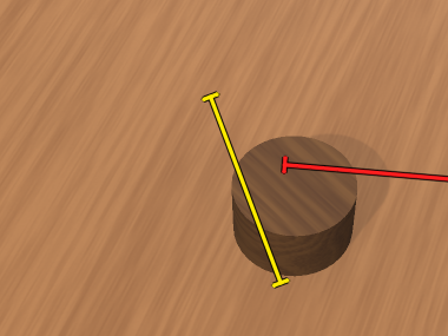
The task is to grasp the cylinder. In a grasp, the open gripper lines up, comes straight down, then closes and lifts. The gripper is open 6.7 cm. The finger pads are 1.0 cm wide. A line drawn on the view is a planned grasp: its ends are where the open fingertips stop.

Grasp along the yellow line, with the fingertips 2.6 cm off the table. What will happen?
The fingers miss it, and close on air.
